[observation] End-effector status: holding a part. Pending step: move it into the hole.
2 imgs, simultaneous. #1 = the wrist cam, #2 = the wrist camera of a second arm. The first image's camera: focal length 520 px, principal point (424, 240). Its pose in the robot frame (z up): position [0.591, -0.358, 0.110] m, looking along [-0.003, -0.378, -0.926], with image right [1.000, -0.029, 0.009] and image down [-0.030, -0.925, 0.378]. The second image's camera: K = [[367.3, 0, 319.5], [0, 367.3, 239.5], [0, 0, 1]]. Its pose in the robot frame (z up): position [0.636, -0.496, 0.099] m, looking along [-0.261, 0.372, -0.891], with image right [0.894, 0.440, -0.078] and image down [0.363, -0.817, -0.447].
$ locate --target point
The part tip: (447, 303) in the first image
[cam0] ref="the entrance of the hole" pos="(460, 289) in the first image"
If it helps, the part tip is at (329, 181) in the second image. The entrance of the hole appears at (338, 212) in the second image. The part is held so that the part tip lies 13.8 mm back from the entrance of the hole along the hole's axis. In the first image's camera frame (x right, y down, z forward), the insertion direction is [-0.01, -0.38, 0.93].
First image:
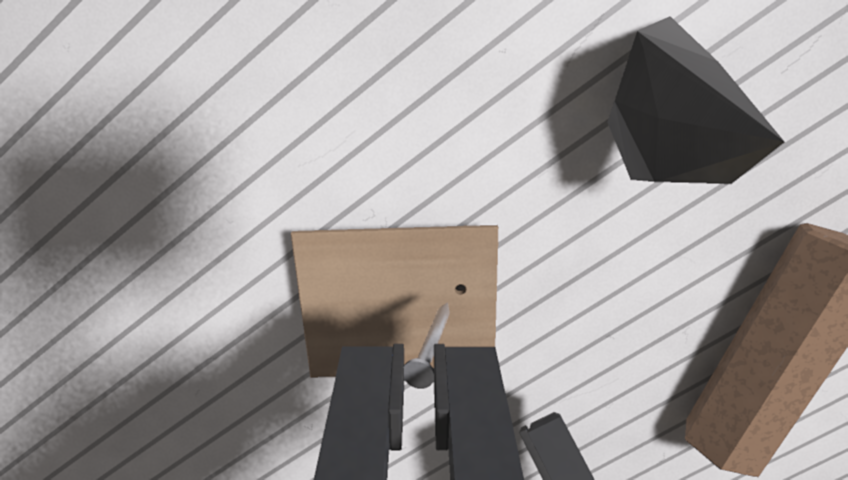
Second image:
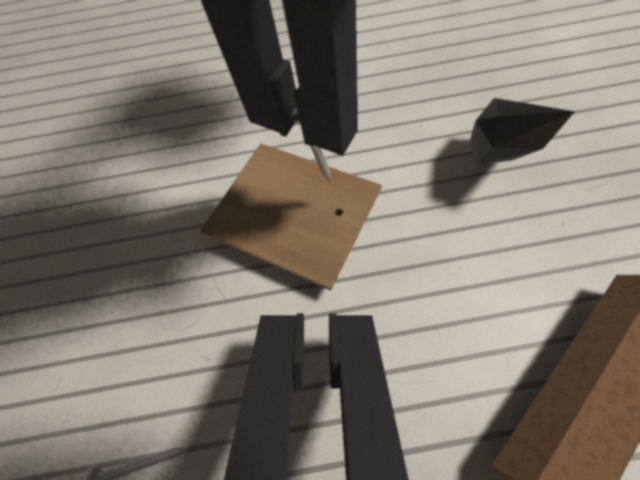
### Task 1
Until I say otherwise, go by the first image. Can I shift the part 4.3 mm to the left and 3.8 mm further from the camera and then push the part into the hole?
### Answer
No. That move goes the wrong way. Swing the part's rear end 14° to the right, pivoting on its tip. Shift the part 4.3 mm to the right and 3.8 mm further from the camera. Then slide it straight in.
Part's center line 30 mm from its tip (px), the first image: (420, 370)
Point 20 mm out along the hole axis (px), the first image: (466, 325)
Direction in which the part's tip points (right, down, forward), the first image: [0.23, -0.37, 0.90]
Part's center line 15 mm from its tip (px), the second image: (318, 152)
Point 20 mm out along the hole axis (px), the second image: (336, 182)
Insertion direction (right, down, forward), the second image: [0.08, 0.45, 0.89]
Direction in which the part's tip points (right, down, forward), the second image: [0.29, 0.52, 0.80]
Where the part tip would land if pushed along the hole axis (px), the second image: (331, 201)
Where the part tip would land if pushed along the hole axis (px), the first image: (444, 279)
